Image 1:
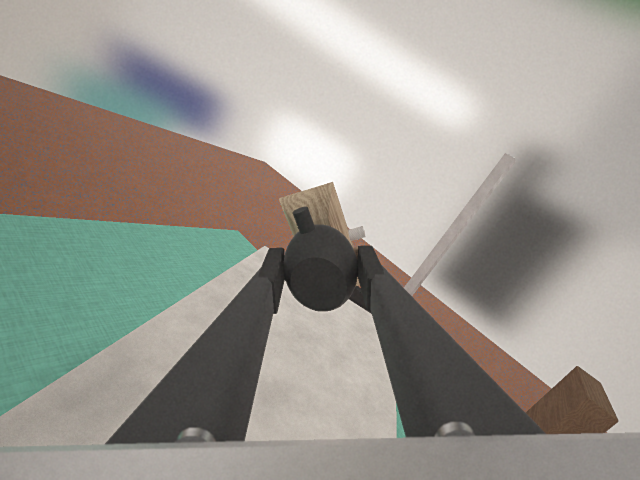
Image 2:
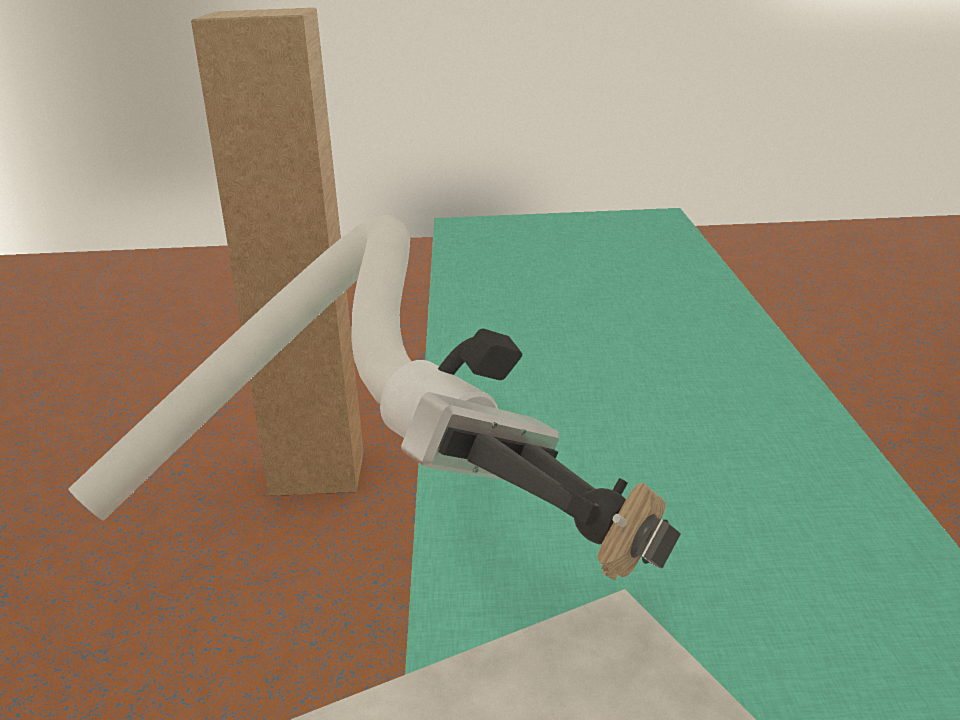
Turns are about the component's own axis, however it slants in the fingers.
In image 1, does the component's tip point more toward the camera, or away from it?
away

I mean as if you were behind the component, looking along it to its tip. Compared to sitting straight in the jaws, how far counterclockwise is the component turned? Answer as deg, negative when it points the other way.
17

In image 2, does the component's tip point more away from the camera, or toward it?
toward

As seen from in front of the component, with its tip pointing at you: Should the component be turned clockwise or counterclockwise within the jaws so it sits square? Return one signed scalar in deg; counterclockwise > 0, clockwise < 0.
17
